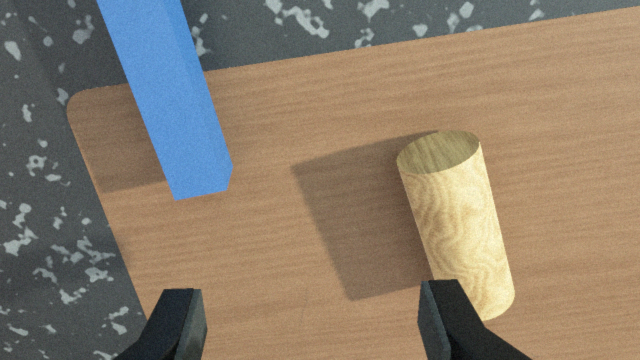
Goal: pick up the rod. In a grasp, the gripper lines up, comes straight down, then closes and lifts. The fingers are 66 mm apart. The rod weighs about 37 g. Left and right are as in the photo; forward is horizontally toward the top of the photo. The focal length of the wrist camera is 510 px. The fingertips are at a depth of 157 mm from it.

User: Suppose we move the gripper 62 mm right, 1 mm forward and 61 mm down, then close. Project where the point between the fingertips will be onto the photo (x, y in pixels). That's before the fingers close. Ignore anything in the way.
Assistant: (457, 200)

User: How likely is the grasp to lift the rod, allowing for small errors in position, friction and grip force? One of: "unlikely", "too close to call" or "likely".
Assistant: likely

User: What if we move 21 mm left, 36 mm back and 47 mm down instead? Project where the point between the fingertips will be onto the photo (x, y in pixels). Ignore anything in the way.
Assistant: (259, 297)

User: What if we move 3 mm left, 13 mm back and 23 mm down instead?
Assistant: (301, 289)

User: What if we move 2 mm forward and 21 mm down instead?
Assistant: (311, 258)

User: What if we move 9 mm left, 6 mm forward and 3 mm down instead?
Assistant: (282, 284)

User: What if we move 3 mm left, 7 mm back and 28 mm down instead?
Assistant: (301, 268)
